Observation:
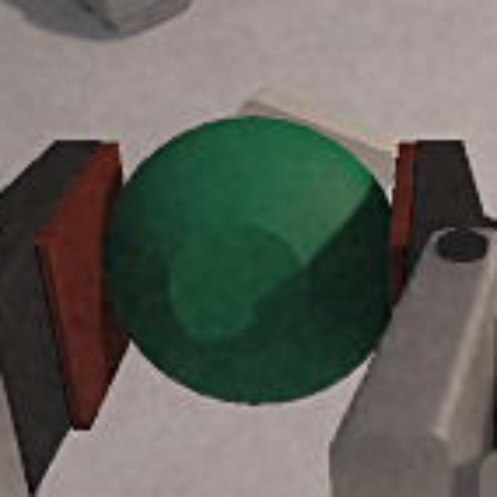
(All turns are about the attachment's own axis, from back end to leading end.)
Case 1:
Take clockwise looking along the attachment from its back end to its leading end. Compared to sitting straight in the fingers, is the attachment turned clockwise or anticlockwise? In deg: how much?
Clockwise, 22°

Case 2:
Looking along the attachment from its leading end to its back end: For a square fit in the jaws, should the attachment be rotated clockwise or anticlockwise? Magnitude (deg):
Clockwise, 22°

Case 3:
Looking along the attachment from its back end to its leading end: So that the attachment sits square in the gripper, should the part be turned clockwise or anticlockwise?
Anticlockwise
